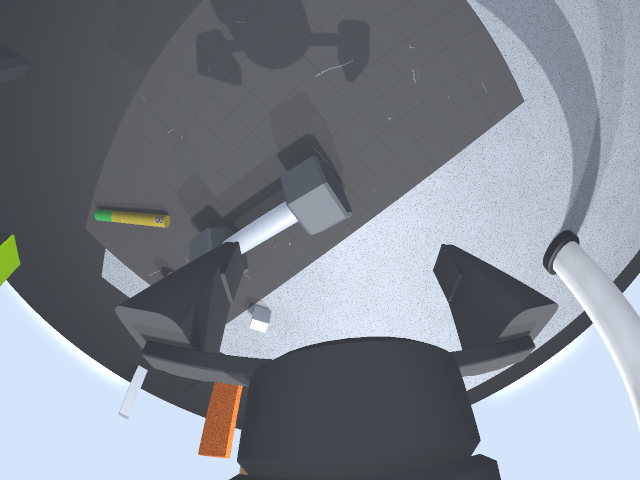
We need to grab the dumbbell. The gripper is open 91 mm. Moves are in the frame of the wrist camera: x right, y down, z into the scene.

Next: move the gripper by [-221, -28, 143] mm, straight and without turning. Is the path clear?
Yes

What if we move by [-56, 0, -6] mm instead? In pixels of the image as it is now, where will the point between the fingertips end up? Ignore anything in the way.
[216, 258]

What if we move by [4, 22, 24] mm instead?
[345, 293]

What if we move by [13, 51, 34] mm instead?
[357, 335]

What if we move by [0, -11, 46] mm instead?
[336, 233]

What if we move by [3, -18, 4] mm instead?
[349, 217]

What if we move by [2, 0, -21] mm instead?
[354, 261]

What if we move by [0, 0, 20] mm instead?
[339, 254]
